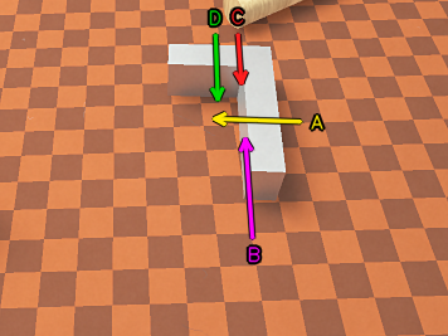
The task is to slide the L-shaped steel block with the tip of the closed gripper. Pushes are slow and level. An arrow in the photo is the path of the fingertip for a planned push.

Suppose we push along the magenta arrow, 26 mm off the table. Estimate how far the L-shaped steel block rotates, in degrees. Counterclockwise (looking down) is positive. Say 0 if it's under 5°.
0
